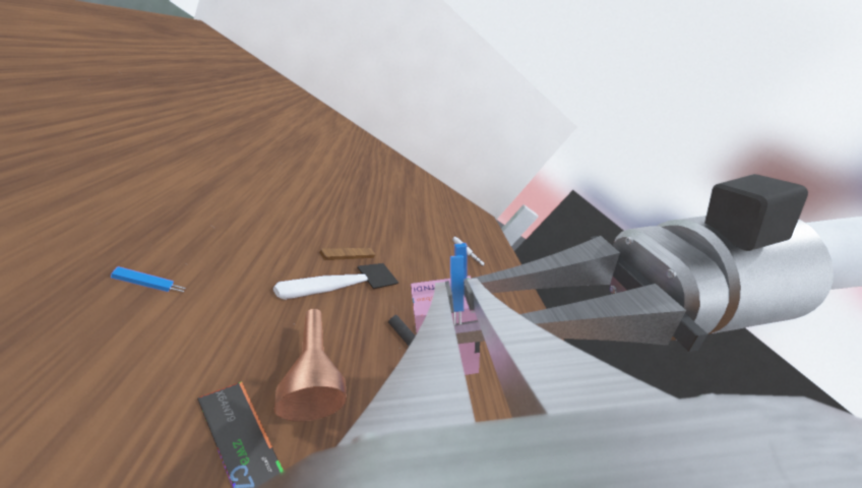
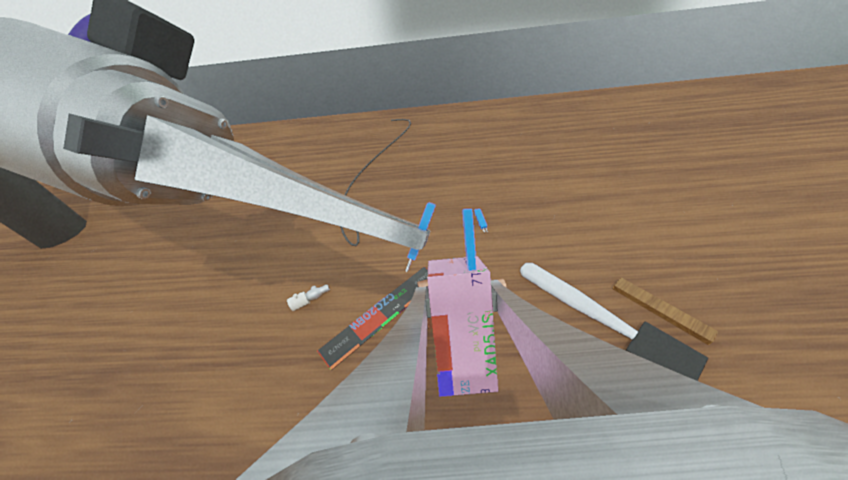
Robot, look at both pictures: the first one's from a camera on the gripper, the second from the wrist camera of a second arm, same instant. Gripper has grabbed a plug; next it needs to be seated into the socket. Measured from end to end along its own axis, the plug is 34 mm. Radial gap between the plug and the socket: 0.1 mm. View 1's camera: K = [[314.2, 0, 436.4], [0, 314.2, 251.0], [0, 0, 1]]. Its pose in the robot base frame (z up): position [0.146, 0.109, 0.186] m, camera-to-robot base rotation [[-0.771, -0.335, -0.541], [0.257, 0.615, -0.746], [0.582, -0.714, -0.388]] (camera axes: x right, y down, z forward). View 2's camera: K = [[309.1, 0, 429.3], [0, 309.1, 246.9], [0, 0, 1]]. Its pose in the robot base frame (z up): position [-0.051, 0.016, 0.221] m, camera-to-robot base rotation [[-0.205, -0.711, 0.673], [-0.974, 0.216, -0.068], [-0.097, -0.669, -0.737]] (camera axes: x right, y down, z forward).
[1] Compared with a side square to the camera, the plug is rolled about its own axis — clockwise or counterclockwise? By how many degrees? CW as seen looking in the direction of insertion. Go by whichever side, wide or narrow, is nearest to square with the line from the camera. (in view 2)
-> Can't tell exactly from this view: somewhere between 57.0° clockwise and 6.0° counterclockwise. A closer look or another angle would help.

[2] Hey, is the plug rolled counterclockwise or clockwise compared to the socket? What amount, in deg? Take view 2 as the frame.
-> Unclear from this view: somewhere between 17.0° clockwise and 22.0° counterclockwise. A closer look or another angle would help.

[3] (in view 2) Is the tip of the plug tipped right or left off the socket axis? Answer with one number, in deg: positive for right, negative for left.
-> -26.0

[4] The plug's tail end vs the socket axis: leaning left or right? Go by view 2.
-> right

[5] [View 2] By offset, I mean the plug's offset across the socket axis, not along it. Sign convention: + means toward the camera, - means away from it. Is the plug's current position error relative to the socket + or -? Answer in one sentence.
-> The error is +.

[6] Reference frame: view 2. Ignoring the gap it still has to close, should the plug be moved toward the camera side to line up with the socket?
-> No

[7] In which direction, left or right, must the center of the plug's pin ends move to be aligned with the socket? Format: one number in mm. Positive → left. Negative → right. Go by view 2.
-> -29.9

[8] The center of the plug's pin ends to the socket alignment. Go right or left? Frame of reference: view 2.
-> right

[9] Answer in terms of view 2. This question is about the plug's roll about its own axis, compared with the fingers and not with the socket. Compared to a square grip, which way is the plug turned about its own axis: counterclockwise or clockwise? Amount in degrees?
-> Can't tell exactly from this view: probably between 29.0° clockwise and 9.0° counterclockwise. I'd look again from closer, or from another side.

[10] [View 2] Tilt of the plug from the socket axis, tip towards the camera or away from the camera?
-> away
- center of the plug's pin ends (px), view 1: (457, 324)
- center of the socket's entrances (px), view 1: (432, 288)
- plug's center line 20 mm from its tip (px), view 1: (457, 284)
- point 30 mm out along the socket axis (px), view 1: (428, 243)
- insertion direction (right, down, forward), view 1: [0.05, 0.83, 0.56]
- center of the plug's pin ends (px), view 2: (407, 270)
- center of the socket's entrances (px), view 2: (467, 261)
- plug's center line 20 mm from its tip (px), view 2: (421, 231)
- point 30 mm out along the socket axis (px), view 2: (462, 201)
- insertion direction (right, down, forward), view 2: [0.10, 0.98, 0.15]
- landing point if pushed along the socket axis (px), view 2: (407, 271)
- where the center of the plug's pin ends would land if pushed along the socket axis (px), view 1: (457, 325)
